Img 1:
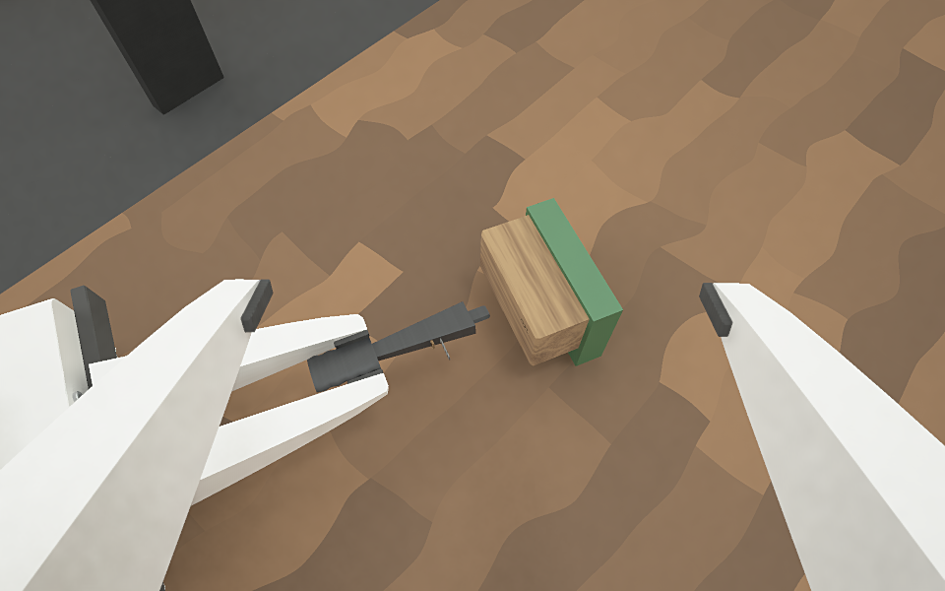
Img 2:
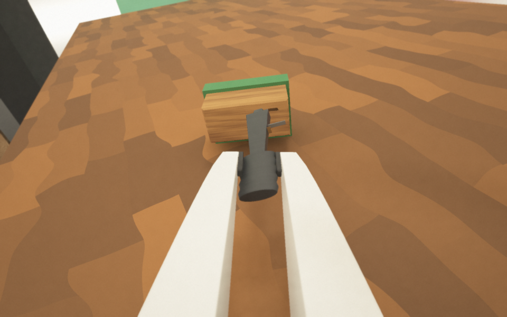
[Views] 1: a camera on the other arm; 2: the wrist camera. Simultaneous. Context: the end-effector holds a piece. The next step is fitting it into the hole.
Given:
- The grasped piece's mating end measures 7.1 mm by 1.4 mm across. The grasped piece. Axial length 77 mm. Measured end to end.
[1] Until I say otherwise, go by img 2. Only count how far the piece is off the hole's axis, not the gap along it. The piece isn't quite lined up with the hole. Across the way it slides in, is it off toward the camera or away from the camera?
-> toward

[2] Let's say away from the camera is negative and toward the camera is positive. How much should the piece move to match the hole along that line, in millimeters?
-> -7.4 mm

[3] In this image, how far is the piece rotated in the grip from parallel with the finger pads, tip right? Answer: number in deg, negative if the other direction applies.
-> 0

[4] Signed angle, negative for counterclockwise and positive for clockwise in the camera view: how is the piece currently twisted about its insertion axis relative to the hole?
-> -10°

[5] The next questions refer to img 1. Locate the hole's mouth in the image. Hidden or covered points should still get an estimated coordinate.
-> (524, 325)

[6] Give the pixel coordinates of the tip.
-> (487, 310)

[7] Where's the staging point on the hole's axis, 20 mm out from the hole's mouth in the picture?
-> (482, 341)

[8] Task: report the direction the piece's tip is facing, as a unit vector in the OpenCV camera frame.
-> [0.92, -0.34, 0.20]

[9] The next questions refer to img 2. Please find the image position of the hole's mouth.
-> (272, 109)

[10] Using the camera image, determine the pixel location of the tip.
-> (258, 110)

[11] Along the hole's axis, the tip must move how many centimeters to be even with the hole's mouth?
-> 1.40 cm

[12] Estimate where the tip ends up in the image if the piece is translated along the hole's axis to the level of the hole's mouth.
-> (258, 100)

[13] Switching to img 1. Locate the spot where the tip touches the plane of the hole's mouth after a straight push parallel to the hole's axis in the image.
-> (516, 299)

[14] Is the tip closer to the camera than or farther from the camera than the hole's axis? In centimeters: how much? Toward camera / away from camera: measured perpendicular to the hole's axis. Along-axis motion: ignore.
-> Closer, 0.35 cm

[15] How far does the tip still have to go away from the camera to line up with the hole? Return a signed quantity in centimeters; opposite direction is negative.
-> 0.35

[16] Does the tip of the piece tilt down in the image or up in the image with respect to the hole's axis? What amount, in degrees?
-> 0°
